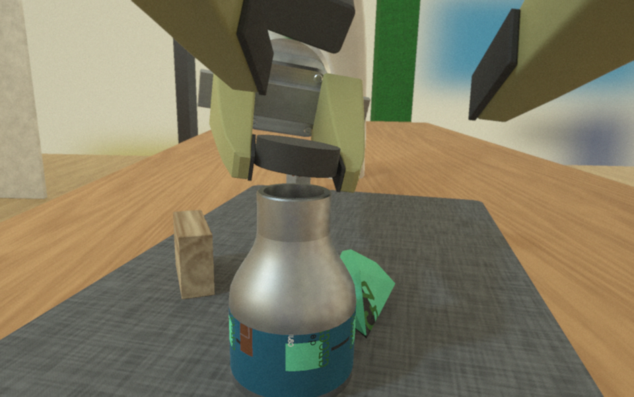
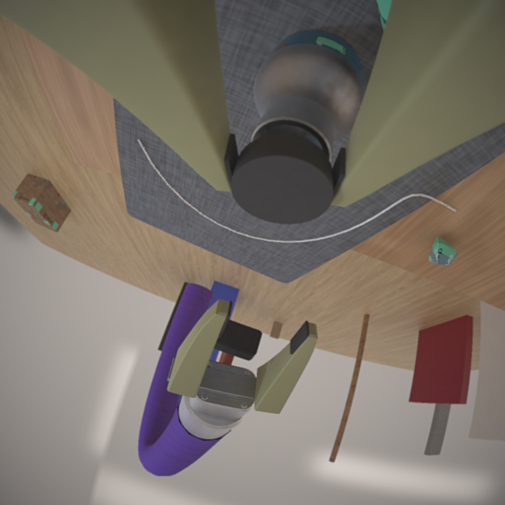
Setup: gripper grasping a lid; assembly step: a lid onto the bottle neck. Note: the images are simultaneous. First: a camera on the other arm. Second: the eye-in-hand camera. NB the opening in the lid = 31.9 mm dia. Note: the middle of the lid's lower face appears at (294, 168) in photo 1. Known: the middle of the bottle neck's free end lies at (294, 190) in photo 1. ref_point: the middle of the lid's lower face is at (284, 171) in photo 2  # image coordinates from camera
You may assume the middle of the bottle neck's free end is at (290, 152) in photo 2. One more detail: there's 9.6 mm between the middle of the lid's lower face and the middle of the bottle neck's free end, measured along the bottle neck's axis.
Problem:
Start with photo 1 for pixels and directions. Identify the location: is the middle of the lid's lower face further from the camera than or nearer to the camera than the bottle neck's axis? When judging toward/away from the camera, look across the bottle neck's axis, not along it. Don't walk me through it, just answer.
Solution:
nearer
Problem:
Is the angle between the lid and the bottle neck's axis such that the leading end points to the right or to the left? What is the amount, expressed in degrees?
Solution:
left, 8°
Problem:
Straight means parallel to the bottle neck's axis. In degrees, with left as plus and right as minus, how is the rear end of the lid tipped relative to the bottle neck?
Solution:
-8°
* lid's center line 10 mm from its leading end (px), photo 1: (298, 144)
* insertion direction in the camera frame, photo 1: [-0.02, 0.97, 0.25]
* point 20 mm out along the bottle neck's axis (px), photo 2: (277, 190)
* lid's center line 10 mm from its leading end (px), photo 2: (281, 192)
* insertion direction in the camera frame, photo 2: [0.29, -0.85, 0.43]
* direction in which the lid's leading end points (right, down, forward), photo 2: [0.16, -0.87, 0.46]
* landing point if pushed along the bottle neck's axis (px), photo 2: (289, 155)
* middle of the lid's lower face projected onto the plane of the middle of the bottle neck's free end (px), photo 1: (294, 191)
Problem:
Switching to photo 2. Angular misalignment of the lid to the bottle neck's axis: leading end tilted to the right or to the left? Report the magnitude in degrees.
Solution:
left, 8°
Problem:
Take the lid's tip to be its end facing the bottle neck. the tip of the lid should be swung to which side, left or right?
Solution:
right
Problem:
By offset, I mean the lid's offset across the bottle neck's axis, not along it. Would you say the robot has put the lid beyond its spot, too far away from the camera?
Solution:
Yes
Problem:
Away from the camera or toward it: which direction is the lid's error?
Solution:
Away from the camera.
